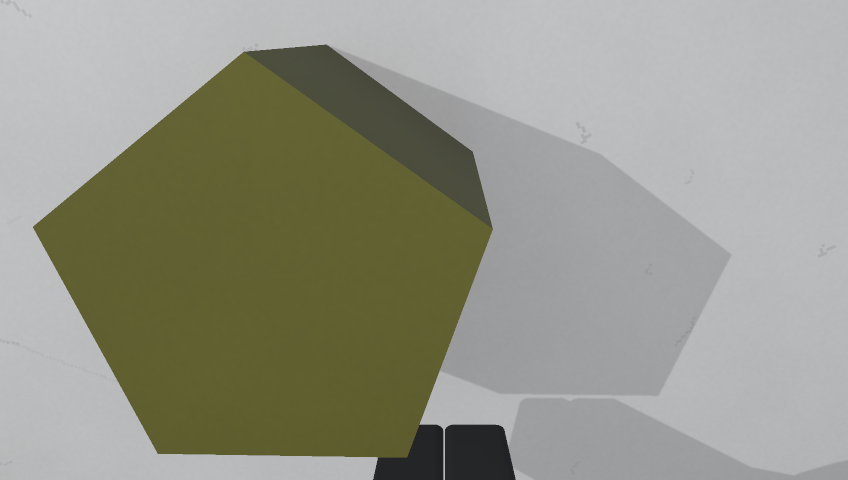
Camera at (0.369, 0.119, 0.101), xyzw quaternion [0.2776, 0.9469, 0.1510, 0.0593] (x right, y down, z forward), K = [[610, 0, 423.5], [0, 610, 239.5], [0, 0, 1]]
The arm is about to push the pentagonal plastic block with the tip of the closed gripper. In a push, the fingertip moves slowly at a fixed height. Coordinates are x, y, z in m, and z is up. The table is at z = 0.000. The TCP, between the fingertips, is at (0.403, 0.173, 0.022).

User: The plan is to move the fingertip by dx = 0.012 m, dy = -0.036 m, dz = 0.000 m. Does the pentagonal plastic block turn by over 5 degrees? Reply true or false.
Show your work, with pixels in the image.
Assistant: The push goes from (444, 463) to (239, 323).
In the image, it goes mostly left.
The center of mass is at (308, 234).
The push's line passes below the center of mass.
Pushing left, below the center of mass, turns it clockwise.
Answer: true
